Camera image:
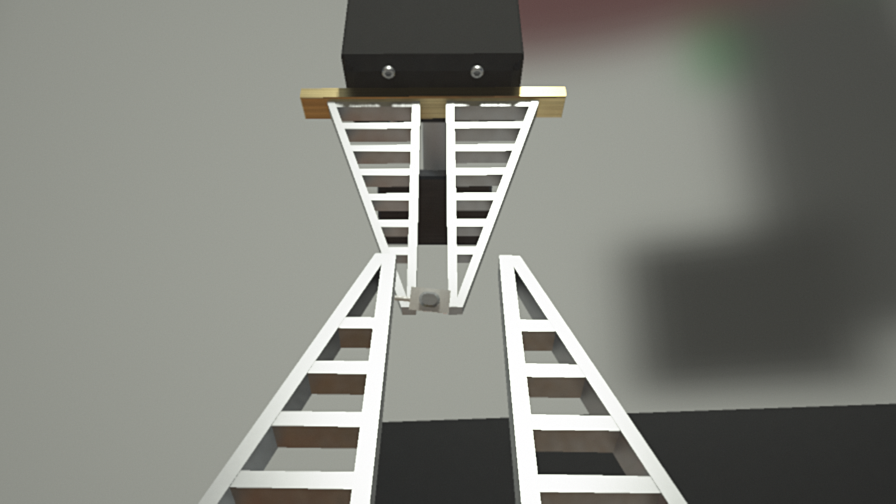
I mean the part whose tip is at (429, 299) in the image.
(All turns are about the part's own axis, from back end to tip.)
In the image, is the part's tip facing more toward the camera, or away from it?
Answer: Toward
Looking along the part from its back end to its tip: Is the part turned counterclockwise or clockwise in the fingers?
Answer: Counterclockwise
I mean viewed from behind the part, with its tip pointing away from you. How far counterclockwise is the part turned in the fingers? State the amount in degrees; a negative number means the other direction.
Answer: 6
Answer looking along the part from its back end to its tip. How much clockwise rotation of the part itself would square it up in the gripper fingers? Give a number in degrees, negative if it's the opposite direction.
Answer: 6
